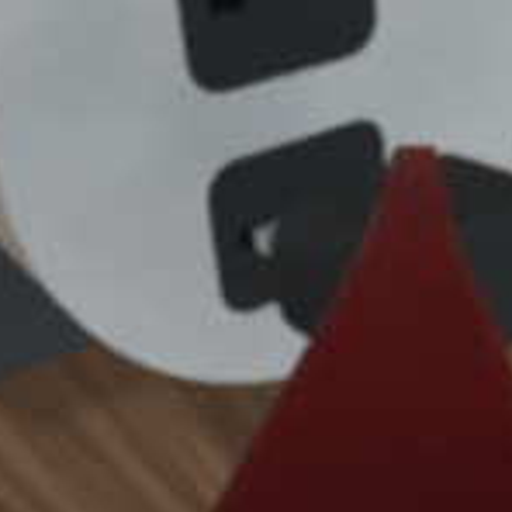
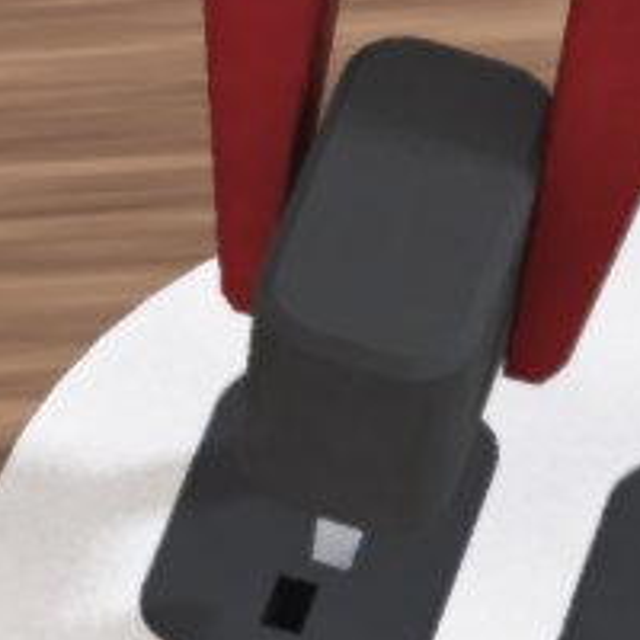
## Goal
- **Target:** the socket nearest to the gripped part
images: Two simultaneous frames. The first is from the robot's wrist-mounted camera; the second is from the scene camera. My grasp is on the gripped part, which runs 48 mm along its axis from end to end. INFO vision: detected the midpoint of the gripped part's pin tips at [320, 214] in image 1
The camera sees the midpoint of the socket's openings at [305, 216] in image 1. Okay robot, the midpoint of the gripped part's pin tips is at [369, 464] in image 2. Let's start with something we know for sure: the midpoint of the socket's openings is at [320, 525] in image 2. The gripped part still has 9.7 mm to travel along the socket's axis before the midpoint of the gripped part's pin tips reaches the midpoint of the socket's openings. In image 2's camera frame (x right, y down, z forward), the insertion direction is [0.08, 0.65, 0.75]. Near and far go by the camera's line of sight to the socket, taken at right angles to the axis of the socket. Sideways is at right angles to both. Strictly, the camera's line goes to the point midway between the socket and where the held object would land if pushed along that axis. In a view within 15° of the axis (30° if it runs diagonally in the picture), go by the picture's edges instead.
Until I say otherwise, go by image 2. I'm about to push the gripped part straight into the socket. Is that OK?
Not yet. Swing the gripped part's rear end 6 degrees to the left, pivoting on its leading end. Move the gripped part 0.5 cm to the left and 0.1 cm nearer to the camera. Then guide it straight in.
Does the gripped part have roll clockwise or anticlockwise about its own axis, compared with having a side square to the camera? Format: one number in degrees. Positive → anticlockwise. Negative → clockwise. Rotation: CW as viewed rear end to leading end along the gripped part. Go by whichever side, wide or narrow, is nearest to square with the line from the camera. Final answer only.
-10
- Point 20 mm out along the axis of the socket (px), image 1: [366, 253]
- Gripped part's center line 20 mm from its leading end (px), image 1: [384, 242]
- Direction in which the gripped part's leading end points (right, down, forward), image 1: [-0.61, -0.28, 0.74]
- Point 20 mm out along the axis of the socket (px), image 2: [316, 415]
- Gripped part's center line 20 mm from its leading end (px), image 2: [385, 356]
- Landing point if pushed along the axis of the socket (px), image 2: [370, 517]
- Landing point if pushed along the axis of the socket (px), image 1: [291, 197]
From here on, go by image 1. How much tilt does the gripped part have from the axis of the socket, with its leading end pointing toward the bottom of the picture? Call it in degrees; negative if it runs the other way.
+4
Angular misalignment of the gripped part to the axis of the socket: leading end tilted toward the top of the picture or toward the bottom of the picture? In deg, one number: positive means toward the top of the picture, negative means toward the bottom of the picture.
-4
